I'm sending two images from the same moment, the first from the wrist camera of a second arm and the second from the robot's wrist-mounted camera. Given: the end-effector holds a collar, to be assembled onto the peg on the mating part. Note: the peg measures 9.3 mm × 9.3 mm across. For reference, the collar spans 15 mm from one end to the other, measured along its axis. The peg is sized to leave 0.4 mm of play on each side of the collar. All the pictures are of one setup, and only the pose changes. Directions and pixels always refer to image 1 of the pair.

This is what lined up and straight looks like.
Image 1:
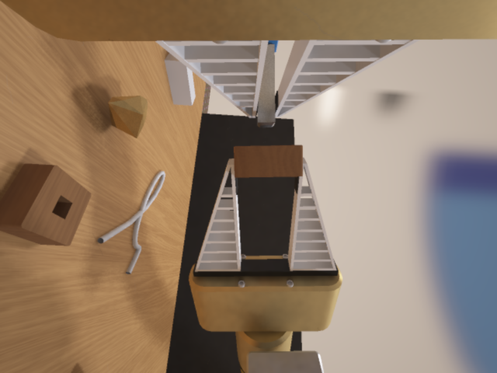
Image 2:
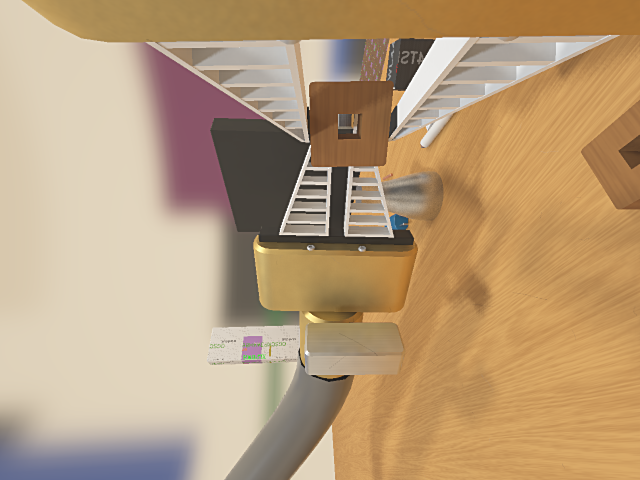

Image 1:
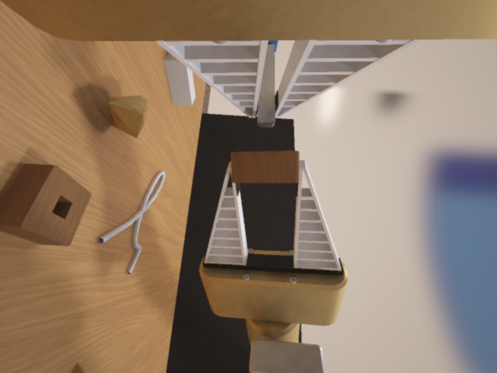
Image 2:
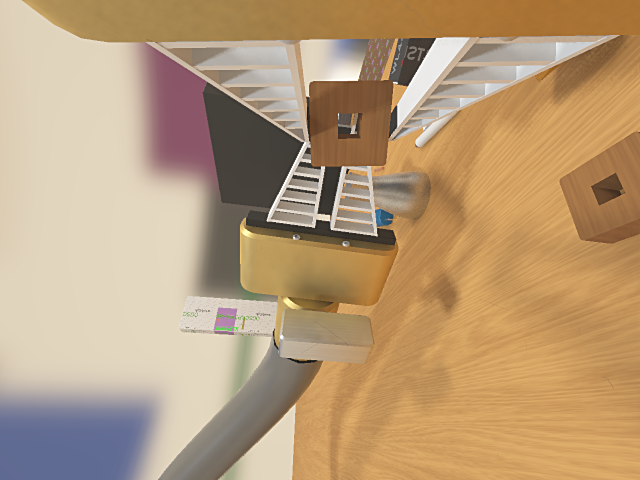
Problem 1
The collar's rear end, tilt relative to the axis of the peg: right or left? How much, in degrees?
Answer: 0.1° left

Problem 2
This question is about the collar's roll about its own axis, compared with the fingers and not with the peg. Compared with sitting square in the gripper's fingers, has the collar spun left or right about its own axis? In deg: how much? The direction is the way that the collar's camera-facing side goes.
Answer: 0.0°

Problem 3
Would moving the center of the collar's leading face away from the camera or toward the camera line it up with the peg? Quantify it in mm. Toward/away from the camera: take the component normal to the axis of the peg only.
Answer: 0.2 mm toward
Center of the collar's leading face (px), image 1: (266, 151)

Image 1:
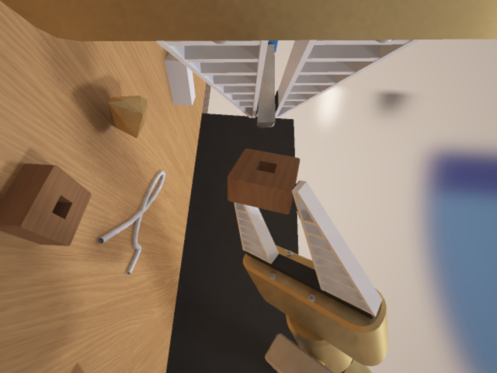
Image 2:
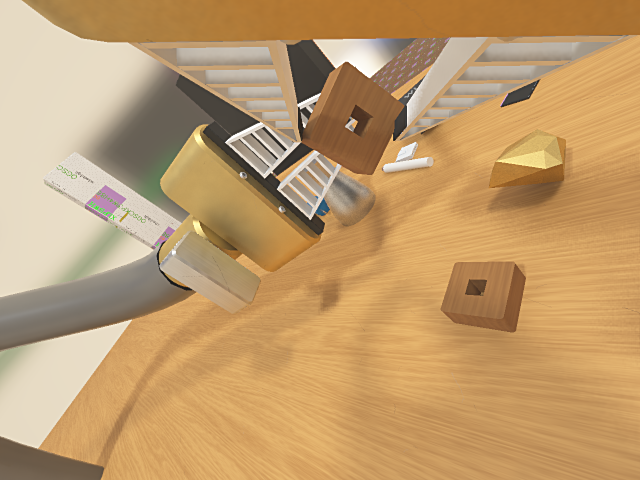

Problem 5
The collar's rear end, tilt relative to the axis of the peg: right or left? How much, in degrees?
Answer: 6.7° left

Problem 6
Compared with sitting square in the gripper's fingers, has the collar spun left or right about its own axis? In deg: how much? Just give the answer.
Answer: 27.9° right

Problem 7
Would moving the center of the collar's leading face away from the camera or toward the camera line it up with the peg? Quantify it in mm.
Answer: 4.4 mm away
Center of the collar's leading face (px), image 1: (266, 166)

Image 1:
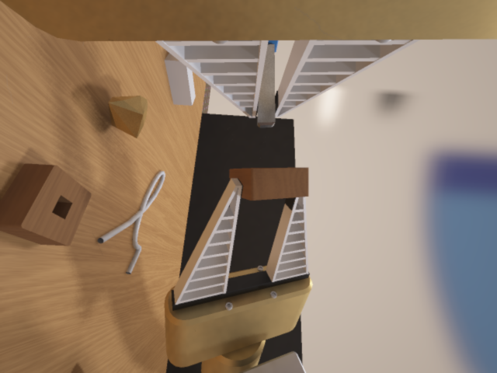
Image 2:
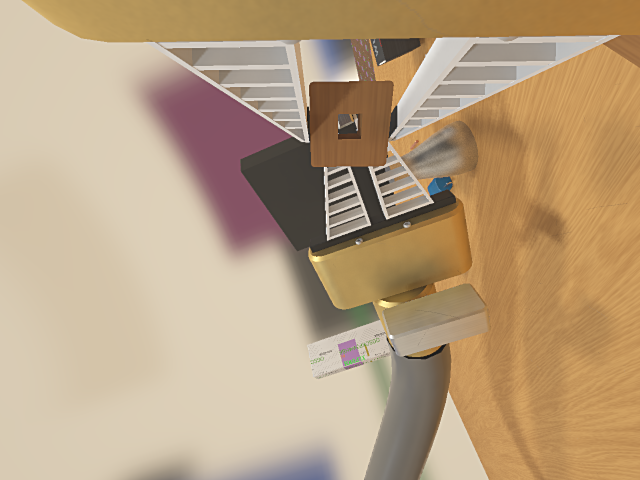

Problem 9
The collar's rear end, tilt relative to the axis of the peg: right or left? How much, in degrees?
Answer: 0.1° left

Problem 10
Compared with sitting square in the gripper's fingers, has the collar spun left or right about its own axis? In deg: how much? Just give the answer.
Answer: 0.0°

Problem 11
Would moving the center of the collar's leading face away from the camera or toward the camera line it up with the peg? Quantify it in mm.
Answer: 0.2 mm toward
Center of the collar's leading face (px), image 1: (266, 168)

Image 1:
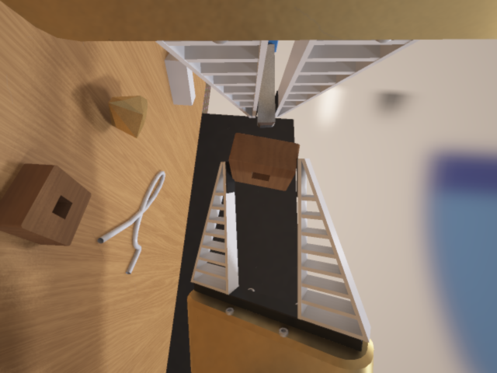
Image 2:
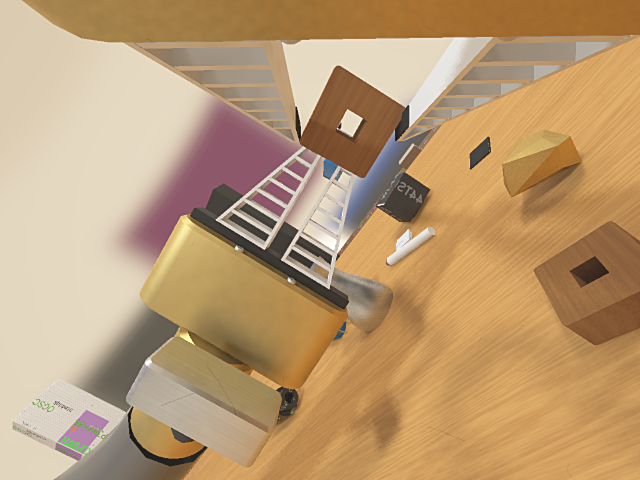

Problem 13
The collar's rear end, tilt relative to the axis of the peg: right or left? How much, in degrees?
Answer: 11.0° left

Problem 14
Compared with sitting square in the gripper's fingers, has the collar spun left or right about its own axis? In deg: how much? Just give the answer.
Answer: 28.9° right

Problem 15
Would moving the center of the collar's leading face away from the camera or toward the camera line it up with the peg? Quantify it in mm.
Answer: 4.7 mm toward
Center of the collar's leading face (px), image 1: (265, 152)
